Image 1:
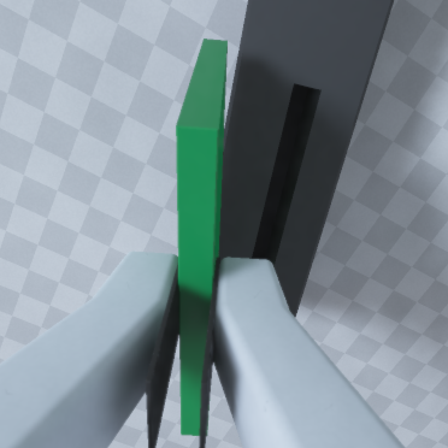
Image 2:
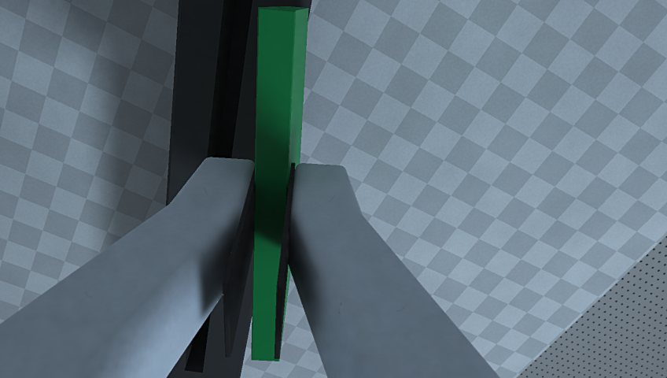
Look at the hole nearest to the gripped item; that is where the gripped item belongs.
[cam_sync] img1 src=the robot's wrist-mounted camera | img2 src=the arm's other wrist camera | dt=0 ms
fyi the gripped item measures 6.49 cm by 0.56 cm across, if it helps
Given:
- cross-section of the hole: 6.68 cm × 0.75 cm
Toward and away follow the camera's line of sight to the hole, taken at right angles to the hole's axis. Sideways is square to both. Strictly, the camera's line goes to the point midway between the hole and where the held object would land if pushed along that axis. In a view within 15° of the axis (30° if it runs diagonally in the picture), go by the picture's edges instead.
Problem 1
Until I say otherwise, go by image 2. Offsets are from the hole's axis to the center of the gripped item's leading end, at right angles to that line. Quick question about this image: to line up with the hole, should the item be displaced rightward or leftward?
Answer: It should be displaced leftward.
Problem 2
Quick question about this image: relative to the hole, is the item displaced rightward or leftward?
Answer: It's displaced rightward.
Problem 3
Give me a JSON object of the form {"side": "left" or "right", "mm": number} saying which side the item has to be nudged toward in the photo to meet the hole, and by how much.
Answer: {"side": "left", "mm": 21.5}
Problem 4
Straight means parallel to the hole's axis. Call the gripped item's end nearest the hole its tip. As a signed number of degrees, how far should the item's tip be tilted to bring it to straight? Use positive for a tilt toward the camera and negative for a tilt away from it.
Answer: +7°
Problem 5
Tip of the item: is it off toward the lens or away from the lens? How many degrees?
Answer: Away from the lens, 7°
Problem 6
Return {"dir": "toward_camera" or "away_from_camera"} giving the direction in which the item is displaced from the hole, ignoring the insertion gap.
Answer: {"dir": "away_from_camera"}
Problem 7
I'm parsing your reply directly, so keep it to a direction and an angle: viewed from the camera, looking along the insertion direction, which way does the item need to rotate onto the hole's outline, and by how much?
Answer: clockwise 8°
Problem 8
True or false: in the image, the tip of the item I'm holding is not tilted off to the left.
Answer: True
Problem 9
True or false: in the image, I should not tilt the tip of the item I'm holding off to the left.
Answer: False
